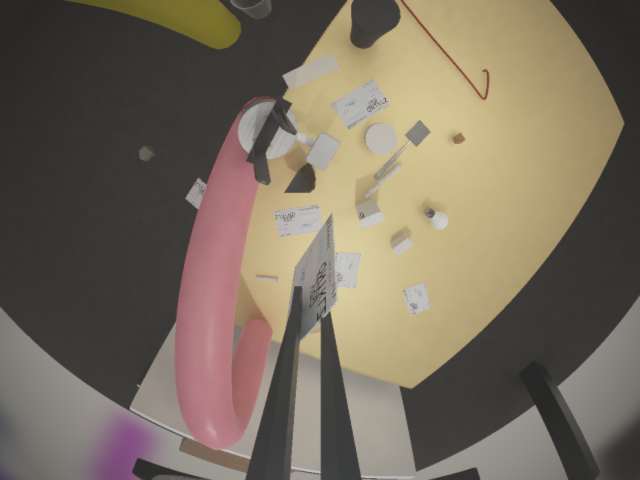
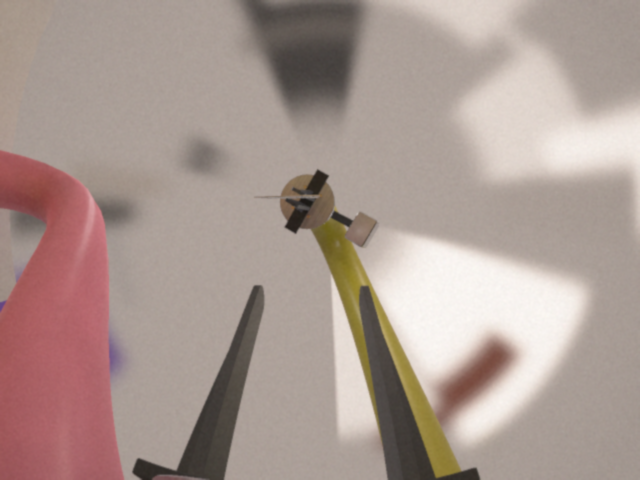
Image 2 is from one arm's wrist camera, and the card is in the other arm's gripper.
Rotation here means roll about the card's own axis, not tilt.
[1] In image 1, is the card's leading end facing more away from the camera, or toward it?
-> away
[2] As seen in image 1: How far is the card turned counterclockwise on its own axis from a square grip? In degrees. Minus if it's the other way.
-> -31
